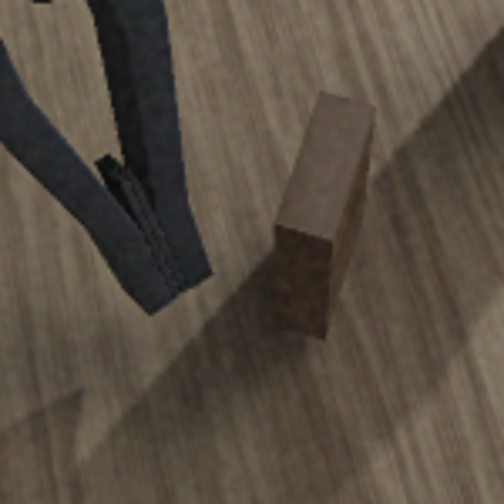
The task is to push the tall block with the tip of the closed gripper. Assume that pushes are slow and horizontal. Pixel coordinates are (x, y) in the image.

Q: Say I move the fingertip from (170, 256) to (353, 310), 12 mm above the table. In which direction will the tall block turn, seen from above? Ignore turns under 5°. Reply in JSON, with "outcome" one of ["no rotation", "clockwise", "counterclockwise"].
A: {"outcome": "counterclockwise"}
